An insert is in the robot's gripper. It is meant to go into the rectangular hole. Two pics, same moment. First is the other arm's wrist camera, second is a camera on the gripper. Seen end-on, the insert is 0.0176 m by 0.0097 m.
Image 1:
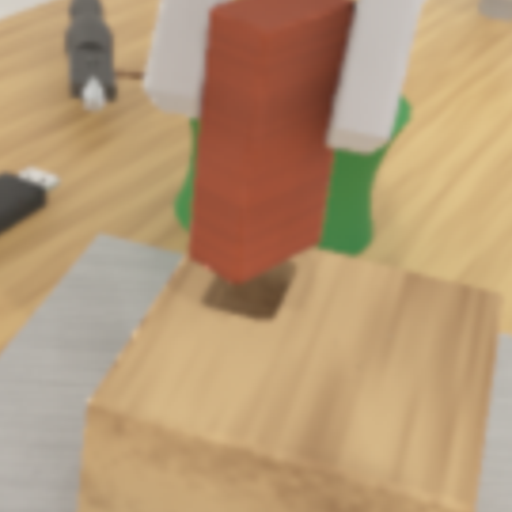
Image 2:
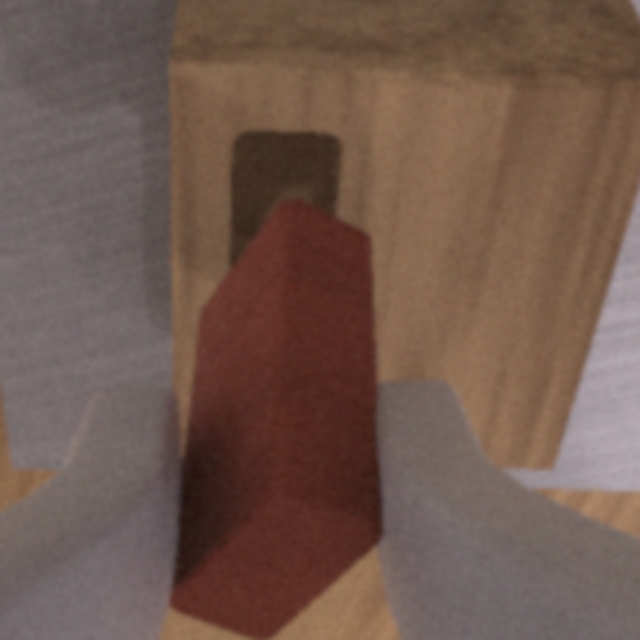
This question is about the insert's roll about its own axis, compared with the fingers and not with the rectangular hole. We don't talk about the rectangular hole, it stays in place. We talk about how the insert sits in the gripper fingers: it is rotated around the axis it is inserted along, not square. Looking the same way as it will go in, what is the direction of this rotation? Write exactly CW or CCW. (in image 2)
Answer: CW

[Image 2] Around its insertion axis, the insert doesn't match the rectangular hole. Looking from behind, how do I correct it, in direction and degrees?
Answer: Counter-clockwise by 27.8°

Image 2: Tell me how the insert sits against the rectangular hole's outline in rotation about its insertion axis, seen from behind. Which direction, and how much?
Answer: Clockwise, 27.8 degrees

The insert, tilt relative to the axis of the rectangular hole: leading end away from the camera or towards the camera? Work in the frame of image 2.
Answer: Towards

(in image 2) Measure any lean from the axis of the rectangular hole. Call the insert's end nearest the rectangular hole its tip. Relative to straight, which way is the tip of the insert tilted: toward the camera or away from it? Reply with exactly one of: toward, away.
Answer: toward

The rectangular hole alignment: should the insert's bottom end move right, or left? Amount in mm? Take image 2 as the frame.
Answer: 0.1 mm right

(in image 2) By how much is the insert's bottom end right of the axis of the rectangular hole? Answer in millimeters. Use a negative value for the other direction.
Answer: -0.1

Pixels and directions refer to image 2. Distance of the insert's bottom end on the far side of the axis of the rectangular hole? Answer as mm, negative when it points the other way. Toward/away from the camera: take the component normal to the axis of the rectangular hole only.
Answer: 2.7

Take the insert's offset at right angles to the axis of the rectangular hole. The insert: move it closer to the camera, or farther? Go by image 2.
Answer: Closer

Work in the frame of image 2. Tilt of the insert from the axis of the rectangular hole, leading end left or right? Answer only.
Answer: Right

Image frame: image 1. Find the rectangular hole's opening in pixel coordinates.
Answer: (251, 282)

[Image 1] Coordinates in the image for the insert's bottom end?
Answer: (254, 250)

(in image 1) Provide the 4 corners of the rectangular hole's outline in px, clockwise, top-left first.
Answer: (232, 245), (301, 262), (272, 324), (197, 304)

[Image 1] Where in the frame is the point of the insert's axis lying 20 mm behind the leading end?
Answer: (271, 112)

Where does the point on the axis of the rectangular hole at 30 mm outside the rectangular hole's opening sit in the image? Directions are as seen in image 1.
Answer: (286, 76)

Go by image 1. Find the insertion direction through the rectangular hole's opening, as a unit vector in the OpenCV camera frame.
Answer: [-0.09, 0.85, 0.51]

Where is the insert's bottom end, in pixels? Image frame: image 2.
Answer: (283, 277)

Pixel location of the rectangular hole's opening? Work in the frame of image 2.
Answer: (283, 213)

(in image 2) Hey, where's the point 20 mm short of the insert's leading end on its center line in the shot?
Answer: (276, 435)

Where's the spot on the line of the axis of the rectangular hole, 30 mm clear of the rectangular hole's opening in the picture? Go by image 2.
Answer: (285, 434)

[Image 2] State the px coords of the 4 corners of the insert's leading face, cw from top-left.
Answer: (287, 190), (379, 236), (279, 354), (194, 316)

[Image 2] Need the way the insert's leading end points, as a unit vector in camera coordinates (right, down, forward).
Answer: [0.05, -0.71, 0.70]

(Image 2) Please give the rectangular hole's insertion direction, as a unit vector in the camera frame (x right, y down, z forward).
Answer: [0.02, -0.68, 0.74]

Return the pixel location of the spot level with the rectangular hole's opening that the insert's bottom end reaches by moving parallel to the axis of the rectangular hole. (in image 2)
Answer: (282, 236)

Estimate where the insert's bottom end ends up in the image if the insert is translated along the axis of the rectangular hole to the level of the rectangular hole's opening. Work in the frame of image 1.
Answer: (247, 292)

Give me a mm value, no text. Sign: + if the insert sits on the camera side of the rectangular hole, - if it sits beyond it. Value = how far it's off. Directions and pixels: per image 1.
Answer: 2.7
